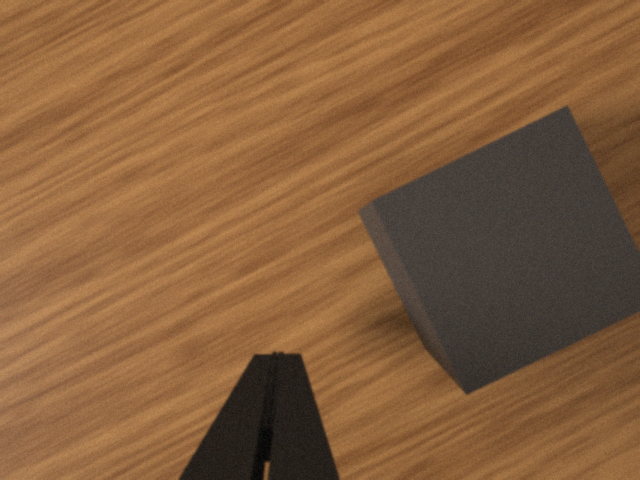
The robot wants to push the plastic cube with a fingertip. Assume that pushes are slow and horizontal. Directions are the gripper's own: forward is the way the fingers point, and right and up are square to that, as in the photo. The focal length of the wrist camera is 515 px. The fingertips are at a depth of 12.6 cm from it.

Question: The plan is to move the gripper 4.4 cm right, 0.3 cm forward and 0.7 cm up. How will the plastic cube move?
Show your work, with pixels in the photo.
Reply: The push goes from (278, 367) to (459, 334).
In the photo, it goes mostly right.
The center of mass is at (483, 247). Projected to the push's height, it's at (478, 247).
The push's line passes below the center of mass.
Pushing right, below the center of mass, turns it counterclockwise.
Answer: It slides, and turns counterclockwise by about 25° (seen from above).

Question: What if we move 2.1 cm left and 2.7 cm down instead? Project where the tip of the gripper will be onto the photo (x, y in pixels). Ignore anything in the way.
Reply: (203, 450)

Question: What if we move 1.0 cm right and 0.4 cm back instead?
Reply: (318, 377)
